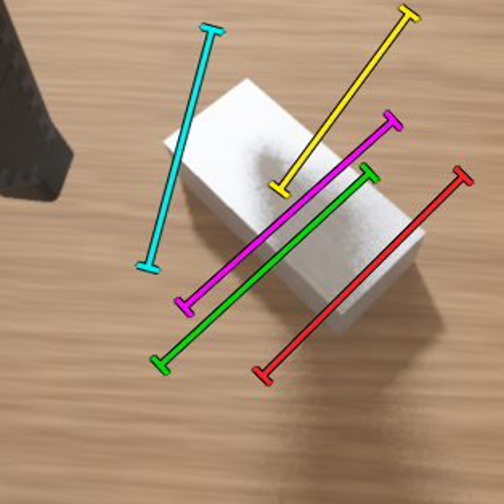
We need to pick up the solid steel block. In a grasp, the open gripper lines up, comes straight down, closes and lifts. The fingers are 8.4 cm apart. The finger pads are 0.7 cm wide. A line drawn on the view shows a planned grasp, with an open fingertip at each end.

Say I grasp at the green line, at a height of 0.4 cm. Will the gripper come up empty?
No.
